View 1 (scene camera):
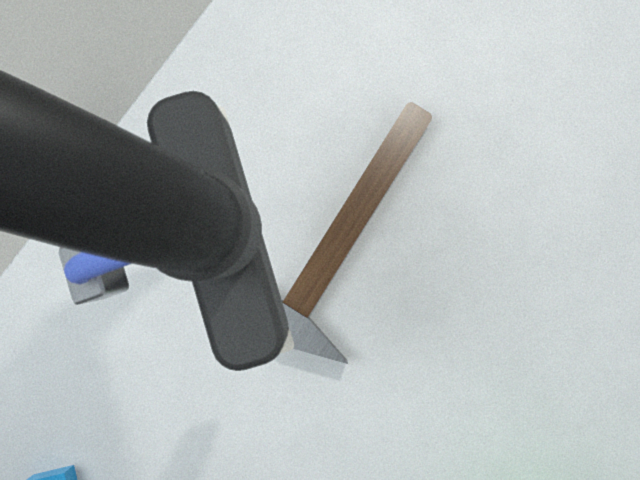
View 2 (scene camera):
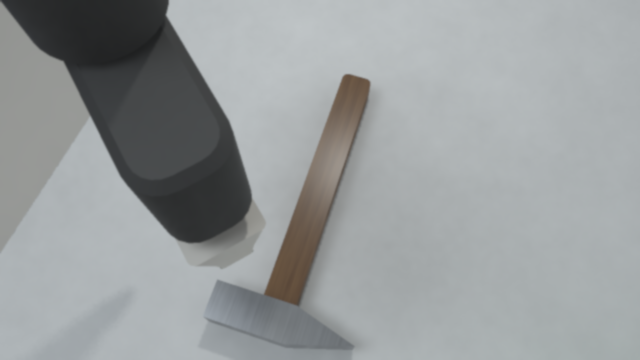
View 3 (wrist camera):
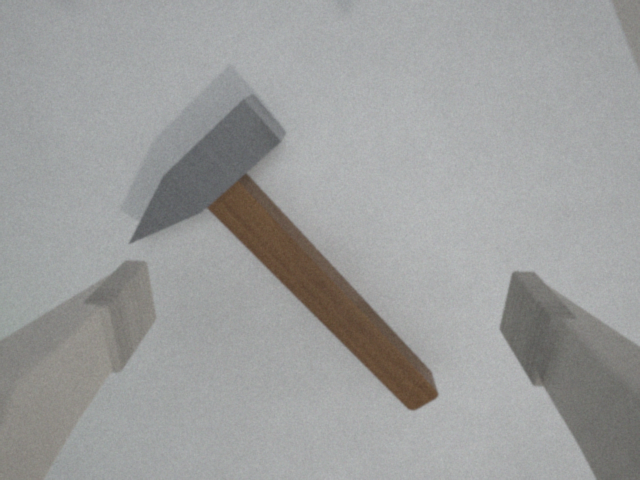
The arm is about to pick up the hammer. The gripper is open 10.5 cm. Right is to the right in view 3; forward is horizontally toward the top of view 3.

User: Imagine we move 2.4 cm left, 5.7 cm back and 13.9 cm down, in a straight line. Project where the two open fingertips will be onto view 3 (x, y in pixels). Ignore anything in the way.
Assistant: [213, 256] and [372, 261]

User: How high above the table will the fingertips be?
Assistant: 2.0 cm

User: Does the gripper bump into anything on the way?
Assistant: No
